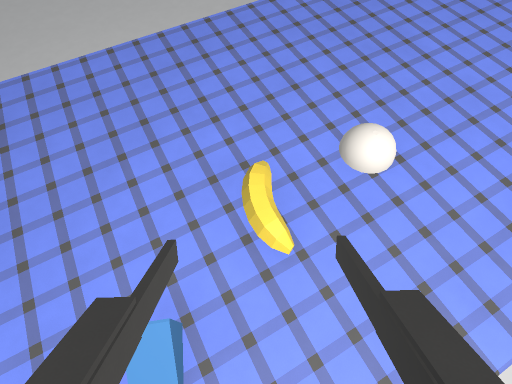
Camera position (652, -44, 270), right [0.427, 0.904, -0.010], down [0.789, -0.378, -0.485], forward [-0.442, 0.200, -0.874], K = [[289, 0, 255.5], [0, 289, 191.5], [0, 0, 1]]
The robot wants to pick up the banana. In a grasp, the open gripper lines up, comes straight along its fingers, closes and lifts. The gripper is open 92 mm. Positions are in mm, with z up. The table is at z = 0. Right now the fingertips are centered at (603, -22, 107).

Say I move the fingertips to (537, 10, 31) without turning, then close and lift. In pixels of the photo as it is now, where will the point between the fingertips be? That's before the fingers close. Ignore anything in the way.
(257, 197)

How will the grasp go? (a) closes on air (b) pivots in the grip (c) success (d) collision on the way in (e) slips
e

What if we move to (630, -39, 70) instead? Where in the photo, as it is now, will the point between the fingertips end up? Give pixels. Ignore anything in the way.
(250, 313)

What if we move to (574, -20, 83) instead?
(241, 220)
